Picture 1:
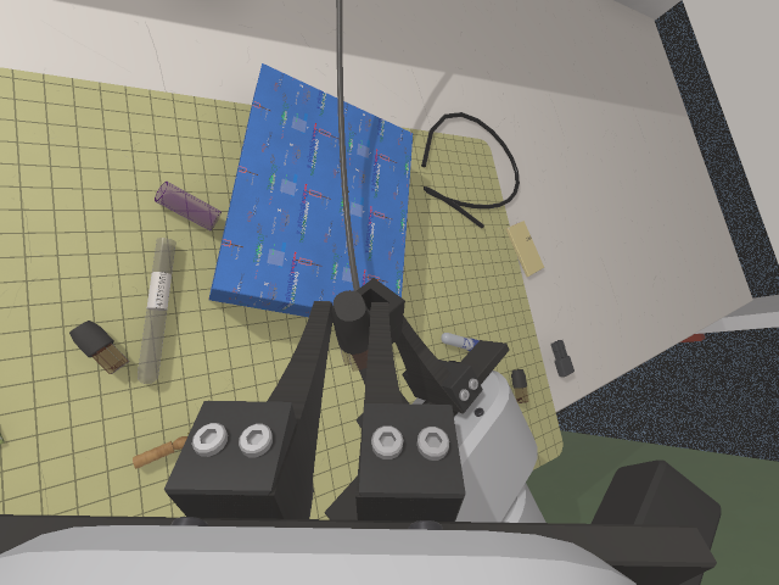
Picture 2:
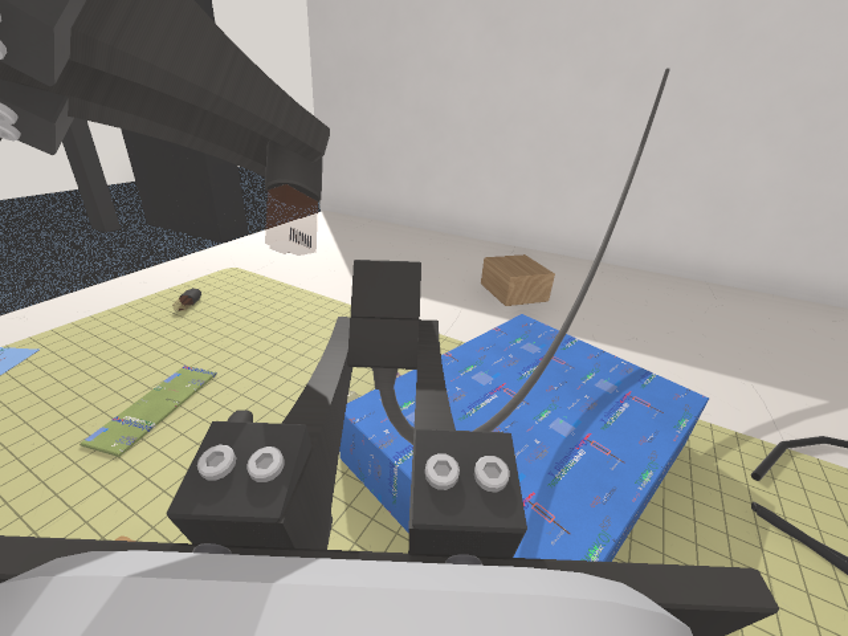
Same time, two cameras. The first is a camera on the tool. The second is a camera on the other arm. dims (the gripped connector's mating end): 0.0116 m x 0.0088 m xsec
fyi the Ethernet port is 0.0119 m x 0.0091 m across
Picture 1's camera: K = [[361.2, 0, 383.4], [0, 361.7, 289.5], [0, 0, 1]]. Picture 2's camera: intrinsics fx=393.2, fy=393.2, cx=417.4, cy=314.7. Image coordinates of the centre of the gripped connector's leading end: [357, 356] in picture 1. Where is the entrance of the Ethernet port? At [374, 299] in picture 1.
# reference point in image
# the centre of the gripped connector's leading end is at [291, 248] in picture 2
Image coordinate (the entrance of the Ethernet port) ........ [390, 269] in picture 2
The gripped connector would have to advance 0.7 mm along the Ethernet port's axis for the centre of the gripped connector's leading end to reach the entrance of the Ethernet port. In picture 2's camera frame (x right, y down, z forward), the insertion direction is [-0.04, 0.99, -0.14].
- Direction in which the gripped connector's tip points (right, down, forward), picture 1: [0.01, 0.63, 0.78]
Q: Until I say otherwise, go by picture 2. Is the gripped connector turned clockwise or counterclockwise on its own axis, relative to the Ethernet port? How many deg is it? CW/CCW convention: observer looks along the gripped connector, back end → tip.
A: Clockwise, 28.5°
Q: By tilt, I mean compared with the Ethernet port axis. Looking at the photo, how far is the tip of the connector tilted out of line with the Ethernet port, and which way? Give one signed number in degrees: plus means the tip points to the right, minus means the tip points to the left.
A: 2.2°
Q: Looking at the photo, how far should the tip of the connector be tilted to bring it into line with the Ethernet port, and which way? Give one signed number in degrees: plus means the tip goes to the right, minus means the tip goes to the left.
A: -2.2°
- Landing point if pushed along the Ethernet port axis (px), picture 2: [291, 251]
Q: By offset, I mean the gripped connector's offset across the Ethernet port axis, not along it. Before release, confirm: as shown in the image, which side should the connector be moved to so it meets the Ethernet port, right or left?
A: Right
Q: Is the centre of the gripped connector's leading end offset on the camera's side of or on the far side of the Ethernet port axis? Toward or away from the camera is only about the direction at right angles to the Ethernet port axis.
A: Camera's side
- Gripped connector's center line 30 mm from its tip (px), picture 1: [350, 311]
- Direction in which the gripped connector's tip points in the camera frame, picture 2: [0.01, 0.99, -0.16]
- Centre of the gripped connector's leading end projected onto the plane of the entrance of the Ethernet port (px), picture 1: [357, 357]
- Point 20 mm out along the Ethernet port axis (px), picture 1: [374, 268]
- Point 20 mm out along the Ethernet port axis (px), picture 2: [393, 206]
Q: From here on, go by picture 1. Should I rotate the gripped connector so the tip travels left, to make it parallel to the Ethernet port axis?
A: Yes
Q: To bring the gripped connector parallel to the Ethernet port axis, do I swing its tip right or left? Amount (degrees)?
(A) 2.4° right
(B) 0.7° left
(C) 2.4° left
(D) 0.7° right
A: C
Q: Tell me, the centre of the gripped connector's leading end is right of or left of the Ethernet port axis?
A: Left
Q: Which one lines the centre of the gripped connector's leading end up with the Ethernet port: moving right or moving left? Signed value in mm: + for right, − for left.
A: 7.6
